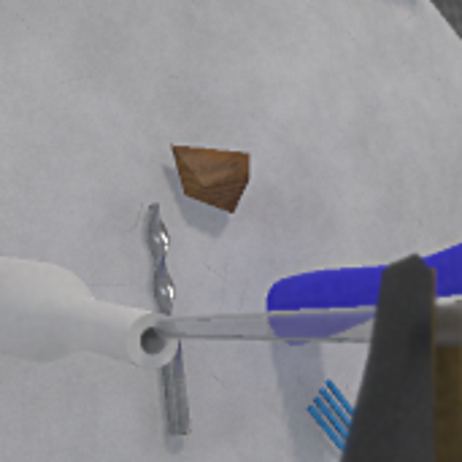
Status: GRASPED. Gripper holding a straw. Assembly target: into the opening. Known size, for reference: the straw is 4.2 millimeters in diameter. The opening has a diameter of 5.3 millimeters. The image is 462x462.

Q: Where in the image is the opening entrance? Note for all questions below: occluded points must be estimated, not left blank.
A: (153, 340)
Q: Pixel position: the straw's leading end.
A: (165, 327)
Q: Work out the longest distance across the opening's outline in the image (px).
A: 29 px
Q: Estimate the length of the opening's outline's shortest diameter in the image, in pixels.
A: 26 px
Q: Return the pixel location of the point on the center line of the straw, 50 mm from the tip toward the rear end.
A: (284, 326)
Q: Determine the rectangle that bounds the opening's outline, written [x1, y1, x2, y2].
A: [139, 326, 166, 354]
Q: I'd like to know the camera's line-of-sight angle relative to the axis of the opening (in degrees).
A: 29°
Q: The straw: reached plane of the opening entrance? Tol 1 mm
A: Yes
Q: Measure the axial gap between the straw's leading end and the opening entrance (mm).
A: 0.6 mm
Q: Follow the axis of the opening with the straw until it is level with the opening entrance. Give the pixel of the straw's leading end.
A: (163, 327)
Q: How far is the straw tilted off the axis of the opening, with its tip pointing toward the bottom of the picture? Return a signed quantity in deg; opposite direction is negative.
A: 4
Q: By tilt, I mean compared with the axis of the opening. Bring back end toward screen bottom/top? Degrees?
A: Toward screen bottom, 4°
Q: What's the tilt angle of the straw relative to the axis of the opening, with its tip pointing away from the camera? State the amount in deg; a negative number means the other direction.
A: 12
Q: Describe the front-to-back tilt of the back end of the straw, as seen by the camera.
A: Leaning toward the camera
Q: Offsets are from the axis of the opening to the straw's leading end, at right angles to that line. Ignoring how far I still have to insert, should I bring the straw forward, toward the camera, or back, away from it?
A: I should bring it forward.
